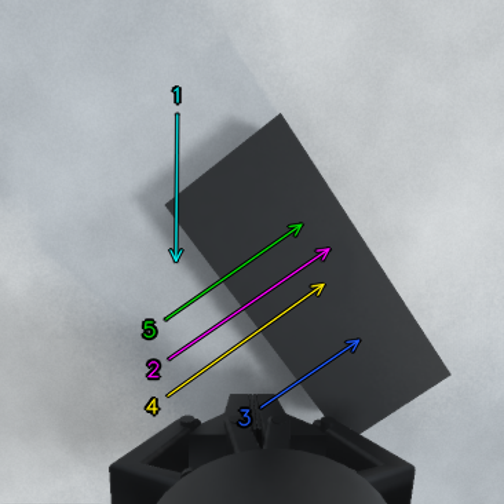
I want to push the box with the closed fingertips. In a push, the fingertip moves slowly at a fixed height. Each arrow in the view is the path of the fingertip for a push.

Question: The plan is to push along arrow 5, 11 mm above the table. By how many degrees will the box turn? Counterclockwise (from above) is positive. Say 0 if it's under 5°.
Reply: -49
